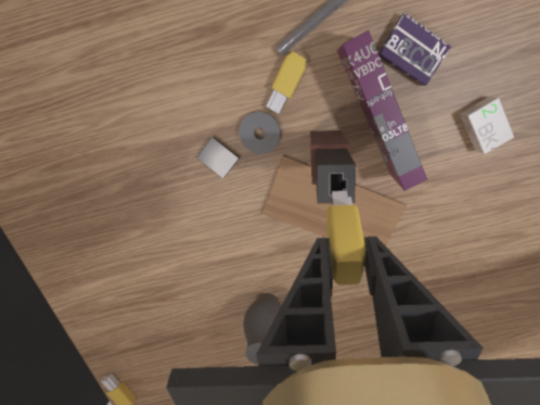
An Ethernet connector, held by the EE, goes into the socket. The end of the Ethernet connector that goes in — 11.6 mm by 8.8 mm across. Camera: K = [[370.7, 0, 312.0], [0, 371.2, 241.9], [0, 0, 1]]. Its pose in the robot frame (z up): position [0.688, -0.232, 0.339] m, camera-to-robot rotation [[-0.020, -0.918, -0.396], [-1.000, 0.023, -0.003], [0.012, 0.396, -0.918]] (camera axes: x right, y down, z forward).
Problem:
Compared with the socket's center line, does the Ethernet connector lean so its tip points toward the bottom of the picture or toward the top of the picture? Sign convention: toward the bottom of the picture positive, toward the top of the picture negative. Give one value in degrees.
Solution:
-17
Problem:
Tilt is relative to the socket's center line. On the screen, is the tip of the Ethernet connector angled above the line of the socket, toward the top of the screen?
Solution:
Yes
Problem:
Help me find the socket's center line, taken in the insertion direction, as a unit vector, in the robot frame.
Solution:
[0.00, 0.00, -1.00]
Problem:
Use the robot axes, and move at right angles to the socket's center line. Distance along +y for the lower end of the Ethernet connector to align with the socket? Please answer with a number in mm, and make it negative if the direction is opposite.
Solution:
-1.4
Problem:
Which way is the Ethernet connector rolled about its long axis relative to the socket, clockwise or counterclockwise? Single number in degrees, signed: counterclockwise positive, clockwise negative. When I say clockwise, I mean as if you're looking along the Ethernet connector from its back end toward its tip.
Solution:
0
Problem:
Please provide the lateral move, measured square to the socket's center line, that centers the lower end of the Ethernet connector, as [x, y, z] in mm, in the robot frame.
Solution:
[-1.7, -1.4, 0.0]
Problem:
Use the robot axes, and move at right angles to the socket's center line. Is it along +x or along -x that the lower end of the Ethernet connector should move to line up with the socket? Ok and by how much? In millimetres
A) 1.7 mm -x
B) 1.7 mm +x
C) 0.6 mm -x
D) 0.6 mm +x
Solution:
A
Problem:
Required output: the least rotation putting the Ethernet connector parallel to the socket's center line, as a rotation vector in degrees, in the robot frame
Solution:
[0, 17, 0]
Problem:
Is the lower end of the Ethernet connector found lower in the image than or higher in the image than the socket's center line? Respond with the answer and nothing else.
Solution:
higher
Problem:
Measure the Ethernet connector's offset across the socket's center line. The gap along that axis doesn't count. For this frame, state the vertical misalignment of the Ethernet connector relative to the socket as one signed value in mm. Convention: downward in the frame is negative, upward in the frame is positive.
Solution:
+1.7 mm
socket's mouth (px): (336, 184)
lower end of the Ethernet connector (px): (339, 201)
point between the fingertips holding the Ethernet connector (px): (346, 246)
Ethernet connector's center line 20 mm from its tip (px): (342, 228)
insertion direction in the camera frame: [-0.01, -0.40, 0.92]
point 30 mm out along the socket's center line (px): (340, 200)
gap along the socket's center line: 38.1 mm
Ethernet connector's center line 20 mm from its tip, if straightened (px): (342, 215)
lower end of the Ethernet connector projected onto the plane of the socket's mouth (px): (333, 181)
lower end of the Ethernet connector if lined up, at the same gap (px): (342, 205)
